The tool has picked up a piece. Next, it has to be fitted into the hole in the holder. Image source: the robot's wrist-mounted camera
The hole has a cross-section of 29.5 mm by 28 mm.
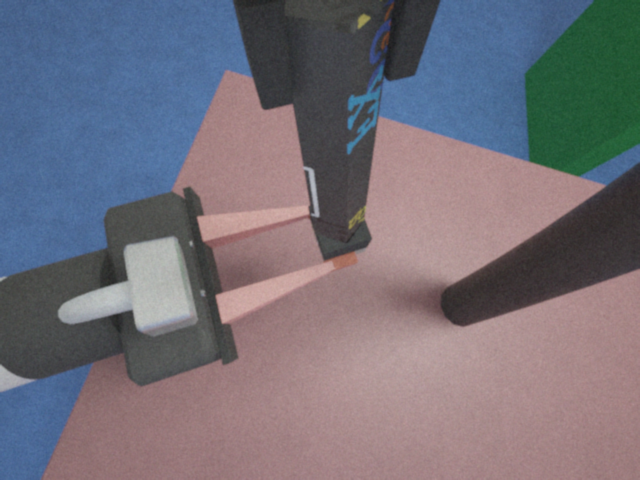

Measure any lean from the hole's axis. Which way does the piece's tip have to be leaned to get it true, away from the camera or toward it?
Away
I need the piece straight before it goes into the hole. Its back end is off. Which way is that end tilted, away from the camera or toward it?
Away from the camera.
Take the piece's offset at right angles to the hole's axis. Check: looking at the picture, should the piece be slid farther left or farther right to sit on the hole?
Farther right
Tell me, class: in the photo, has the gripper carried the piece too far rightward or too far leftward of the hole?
It has carried it too far leftward.
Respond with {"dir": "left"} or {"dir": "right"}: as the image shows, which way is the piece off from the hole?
{"dir": "left"}
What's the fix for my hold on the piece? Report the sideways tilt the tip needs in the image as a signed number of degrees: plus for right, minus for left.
-4.3°
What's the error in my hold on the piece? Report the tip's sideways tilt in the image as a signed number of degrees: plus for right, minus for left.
4.3°
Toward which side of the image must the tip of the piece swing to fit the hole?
Left
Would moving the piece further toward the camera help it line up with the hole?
No
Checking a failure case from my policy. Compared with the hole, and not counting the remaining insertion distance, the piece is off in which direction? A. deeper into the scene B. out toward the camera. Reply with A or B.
B
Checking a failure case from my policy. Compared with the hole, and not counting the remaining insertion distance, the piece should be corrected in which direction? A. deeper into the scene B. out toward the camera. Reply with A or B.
A
